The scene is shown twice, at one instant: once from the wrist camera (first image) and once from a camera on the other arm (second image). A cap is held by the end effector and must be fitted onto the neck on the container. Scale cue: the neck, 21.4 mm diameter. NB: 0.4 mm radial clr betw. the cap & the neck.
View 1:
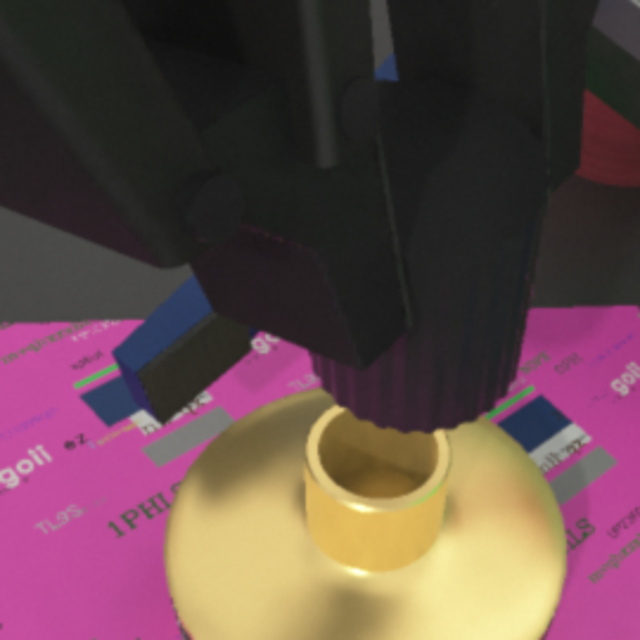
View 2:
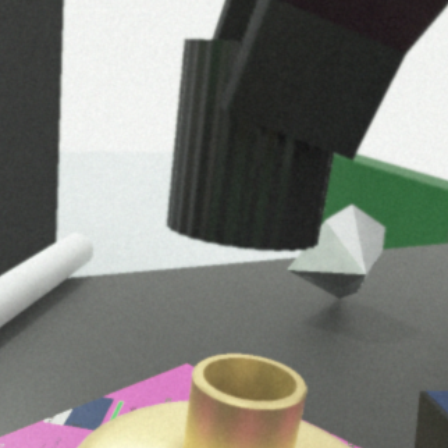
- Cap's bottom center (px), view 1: (416, 347)
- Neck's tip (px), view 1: (379, 449)
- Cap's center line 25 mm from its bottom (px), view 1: (422, 190)
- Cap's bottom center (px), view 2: (241, 232)
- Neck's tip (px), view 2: (249, 378)
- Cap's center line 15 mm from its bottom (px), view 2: (254, 140)
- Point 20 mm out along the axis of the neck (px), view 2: (267, 275)
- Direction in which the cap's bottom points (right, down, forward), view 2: [-0.11, 0.92, 0.38]
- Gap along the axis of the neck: 26.7 mm
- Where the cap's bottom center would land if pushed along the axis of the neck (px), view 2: (221, 373)
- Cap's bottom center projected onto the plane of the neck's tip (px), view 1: (403, 473)
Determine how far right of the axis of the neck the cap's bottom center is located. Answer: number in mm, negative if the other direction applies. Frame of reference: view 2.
-5.4
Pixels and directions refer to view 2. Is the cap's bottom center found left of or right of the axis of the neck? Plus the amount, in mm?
Left, 5.4 mm
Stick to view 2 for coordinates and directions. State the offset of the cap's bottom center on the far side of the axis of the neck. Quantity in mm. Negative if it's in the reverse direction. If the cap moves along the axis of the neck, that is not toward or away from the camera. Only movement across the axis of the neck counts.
0.1
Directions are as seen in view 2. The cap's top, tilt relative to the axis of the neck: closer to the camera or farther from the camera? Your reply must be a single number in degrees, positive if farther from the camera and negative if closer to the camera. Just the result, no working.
4
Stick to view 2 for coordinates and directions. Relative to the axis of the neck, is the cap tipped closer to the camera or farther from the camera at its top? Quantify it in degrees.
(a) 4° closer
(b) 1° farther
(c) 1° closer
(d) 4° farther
d
